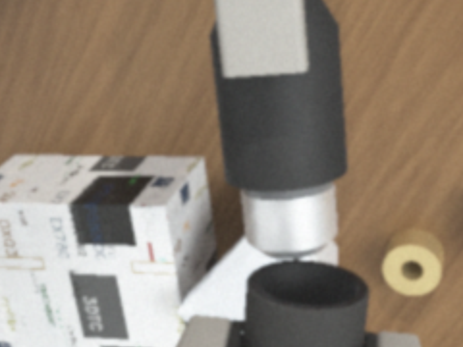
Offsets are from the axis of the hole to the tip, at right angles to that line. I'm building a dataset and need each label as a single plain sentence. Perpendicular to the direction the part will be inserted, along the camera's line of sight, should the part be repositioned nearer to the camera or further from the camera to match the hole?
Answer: It should be repositioned nearer to the camera.

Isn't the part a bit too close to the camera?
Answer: No

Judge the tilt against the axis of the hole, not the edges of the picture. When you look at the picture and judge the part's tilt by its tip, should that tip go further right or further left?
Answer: The tip should go further left.

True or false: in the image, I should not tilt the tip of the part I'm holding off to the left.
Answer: False

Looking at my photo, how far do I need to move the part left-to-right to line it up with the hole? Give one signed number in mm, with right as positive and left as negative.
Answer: +3.2 mm
